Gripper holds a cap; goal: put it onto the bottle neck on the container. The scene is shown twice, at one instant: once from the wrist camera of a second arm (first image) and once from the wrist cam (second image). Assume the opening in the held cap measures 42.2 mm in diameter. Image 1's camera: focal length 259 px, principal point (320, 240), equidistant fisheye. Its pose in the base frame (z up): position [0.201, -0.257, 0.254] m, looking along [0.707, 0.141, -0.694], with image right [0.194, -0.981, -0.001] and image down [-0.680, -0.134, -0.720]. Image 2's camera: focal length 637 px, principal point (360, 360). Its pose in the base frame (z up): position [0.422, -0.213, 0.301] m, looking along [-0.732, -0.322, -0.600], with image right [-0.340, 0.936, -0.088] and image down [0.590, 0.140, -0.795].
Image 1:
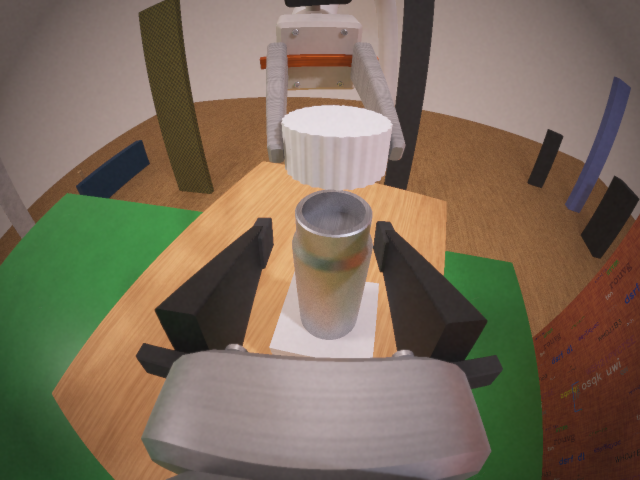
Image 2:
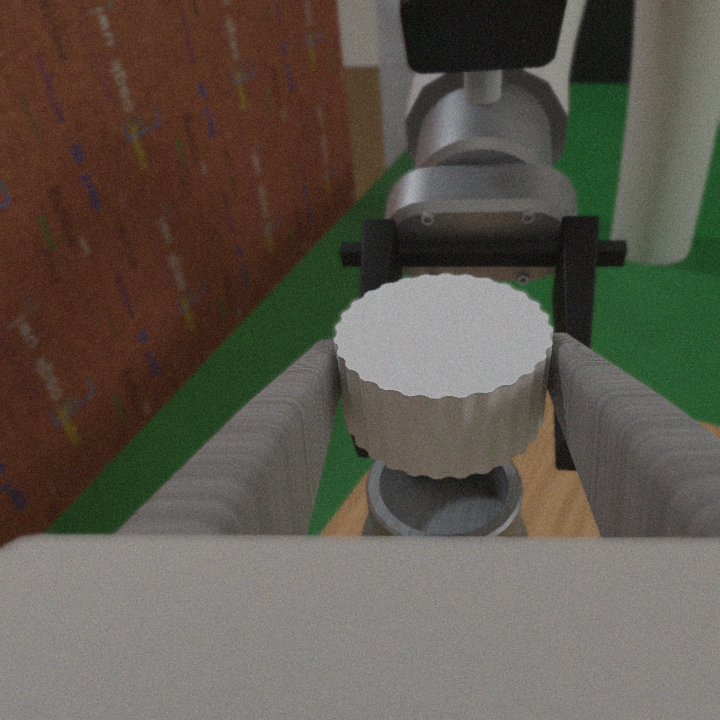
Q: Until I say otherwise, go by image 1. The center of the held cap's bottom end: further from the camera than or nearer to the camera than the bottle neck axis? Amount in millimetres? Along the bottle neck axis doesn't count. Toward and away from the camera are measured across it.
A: 0 mm
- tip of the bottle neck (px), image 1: (333, 209)
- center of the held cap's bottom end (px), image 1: (335, 163)
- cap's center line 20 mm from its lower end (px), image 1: (336, 123)
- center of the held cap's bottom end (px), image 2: (442, 404)
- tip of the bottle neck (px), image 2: (442, 482)
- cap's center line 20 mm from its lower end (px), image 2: (441, 336)
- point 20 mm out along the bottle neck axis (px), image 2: (442, 427)
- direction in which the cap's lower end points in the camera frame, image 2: [0.09, 0.79, 0.60]
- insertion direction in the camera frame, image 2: [0.09, 0.79, 0.60]
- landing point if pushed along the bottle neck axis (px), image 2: (443, 482)
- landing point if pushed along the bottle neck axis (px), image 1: (333, 209)
